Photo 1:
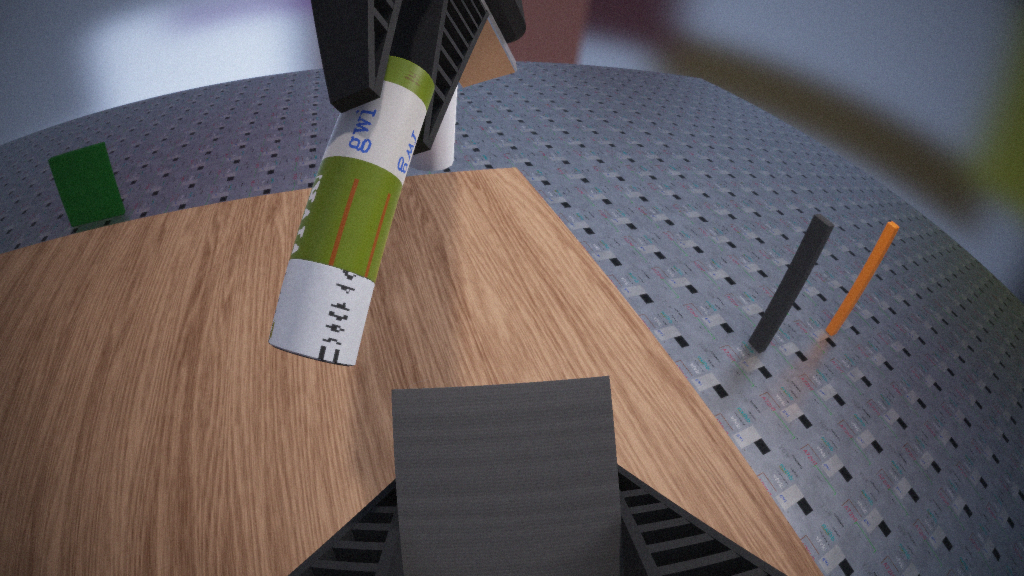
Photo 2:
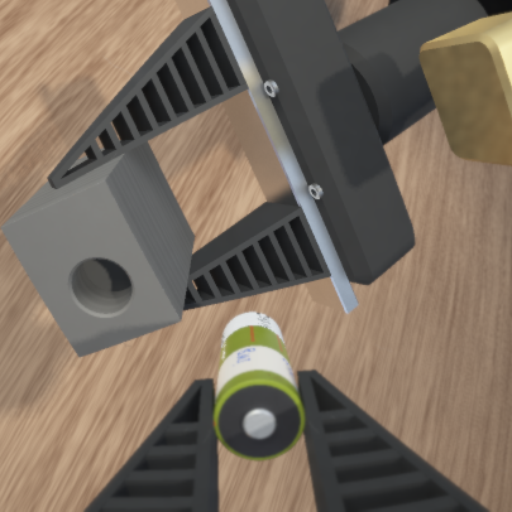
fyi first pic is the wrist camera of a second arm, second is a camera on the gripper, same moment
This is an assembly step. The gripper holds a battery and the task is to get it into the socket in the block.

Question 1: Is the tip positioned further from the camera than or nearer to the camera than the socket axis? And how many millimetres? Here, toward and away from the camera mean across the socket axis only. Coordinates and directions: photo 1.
Nearer, 22.7 mm
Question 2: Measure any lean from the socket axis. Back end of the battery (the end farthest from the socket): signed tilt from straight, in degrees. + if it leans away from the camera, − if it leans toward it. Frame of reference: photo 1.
-10°
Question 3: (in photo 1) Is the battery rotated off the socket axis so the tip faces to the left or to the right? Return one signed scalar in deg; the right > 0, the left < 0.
-14
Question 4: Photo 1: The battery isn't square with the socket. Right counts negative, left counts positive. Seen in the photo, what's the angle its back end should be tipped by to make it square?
14°
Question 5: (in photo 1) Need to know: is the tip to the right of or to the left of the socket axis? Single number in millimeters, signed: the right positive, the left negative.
-30.4
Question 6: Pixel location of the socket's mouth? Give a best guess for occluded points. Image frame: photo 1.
[482, 390]
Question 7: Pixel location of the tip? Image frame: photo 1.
[311, 355]
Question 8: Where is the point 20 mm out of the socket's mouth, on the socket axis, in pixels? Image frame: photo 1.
[476, 297]
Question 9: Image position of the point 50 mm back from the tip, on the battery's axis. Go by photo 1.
[397, 77]
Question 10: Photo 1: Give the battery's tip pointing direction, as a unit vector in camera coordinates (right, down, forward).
[-0.21, 0.96, -0.17]
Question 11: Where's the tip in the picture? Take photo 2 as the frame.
[252, 340]
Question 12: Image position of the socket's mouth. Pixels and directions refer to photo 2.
[100, 288]
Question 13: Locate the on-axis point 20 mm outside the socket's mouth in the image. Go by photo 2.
[81, 331]
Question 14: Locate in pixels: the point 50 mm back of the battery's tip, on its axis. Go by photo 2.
[259, 422]
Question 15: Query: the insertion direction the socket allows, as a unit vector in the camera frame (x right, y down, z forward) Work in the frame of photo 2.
[-0.03, -0.24, 0.97]
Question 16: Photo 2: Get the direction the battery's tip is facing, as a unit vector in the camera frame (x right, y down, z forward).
[-0.02, 0.06, 1.00]
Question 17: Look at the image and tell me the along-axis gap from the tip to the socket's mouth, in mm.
4.3 mm
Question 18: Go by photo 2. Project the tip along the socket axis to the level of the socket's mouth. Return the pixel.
[251, 331]
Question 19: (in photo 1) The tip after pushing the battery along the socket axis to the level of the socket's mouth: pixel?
[310, 383]
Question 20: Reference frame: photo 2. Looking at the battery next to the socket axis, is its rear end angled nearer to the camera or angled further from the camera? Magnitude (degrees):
Nearer, 17°
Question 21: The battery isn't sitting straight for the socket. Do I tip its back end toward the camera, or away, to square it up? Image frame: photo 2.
Away
